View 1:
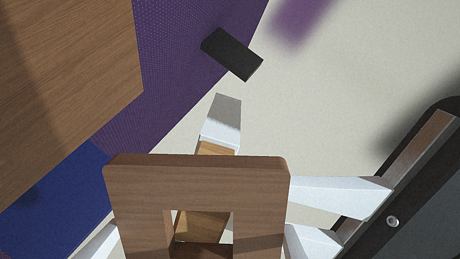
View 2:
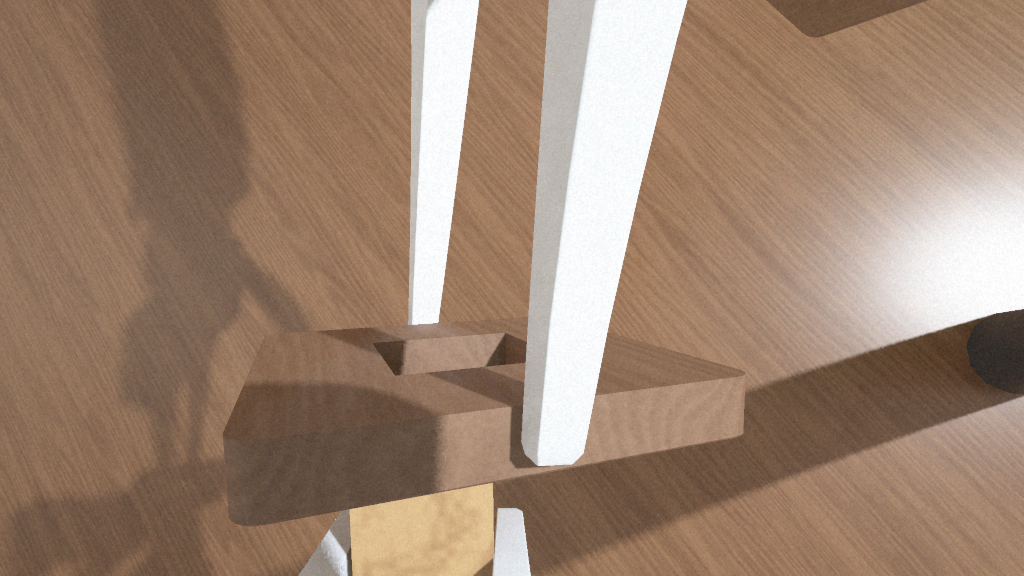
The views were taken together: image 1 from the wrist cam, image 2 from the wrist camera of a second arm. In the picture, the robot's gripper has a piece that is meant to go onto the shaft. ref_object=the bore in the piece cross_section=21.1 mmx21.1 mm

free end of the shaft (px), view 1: (198, 229)
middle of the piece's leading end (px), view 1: (202, 220)
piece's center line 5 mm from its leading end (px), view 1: (200, 232)
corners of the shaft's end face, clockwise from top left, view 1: (182, 208), (225, 220), (213, 249), (173, 238)
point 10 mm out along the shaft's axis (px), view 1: (192, 255)
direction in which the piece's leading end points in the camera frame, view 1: [0.06, -0.42, 0.91]
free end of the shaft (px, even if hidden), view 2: (426, 400)
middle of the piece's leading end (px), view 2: (461, 399)
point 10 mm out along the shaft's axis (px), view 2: (424, 329)
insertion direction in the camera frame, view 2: [0.01, 0.99, 0.10]
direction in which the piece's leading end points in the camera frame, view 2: [0.01, 0.99, 0.10]
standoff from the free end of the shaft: 0.0 cm
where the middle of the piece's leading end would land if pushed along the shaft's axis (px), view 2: (461, 400)
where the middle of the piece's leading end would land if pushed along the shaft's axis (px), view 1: (202, 220)
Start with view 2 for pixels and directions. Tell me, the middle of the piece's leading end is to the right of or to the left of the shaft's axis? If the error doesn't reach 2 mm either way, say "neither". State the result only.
right
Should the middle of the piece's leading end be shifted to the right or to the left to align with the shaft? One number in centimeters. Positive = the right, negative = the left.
-0.5
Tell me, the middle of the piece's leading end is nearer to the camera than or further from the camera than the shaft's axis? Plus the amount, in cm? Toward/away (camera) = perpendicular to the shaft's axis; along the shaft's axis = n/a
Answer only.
0.1 cm nearer
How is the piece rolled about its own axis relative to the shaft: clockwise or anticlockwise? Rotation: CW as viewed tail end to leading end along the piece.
anticlockwise
